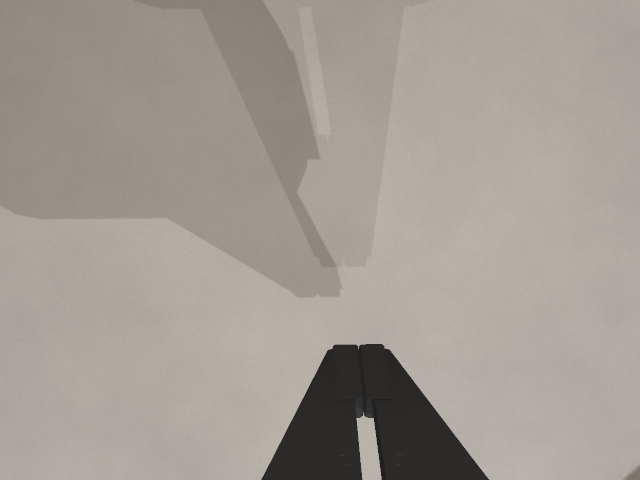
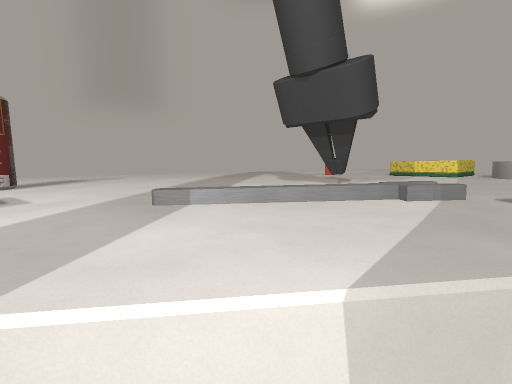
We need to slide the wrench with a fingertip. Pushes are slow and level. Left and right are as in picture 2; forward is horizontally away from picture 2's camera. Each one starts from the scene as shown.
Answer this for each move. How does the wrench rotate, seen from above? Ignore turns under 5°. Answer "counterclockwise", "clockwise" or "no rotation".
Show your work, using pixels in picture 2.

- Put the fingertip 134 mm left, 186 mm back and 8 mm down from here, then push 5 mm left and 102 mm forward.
Center of mass: (316, 192)
Path: (201, 201) to (217, 187)
Looking along the push, its line passes 81 mm left of the center of mass.
Pushing on the left turns it clockwise.
Answer: clockwise

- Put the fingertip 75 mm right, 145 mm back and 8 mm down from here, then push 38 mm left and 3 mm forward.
Center of mass: (316, 192)
Path: (498, 189) to (444, 190)
The line of the push goes through the center of mass.
That leaves almost no lever to turn it.
Answer: no rotation

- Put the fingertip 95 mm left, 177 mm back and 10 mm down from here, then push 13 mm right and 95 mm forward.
Center of mass: (316, 192)
Path: (268, 202) to (277, 188)
Looking along the push, its line passes 33 mm left of the center of mass.
Pushing on the left turns it clockwise.
Answer: clockwise

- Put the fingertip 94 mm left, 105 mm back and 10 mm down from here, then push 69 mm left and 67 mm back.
Center of mass: (316, 192)
Path: (265, 190) to (161, 203)
Looking along the push, its line passes 48 mm right of the center of mass.
Pushing on the right turns it counterclockwise.
Answer: counterclockwise

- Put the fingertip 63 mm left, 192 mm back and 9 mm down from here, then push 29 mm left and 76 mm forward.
Center of mass: (316, 192)
Path: (325, 204) to (268, 191)
Looking along the push, its line passes 27 mm left of the center of mass.
Pushing on the left turns it clockwise.
Answer: clockwise

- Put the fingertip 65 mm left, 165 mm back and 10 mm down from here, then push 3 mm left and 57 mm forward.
Center of mass: (316, 192)
Path: (312, 199) to (296, 190)
Looking along the push, its line passes 10 mm left of the center of mass.
Pushing on the left turns it clockwise.
Answer: clockwise
